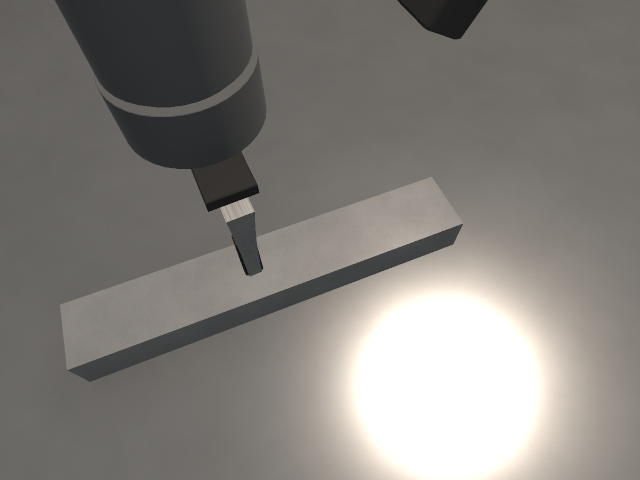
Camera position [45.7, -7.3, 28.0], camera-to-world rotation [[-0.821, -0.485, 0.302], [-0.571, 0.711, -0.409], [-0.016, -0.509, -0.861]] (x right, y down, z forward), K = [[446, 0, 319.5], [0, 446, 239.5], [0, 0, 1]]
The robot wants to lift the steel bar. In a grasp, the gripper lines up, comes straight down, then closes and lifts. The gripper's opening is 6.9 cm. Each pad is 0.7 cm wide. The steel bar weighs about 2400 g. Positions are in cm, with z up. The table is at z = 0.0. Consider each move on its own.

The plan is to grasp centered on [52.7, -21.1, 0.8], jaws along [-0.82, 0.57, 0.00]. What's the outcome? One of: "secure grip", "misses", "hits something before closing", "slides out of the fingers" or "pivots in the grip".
pivots in the grip

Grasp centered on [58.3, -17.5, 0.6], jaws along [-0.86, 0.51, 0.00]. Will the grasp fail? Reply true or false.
true
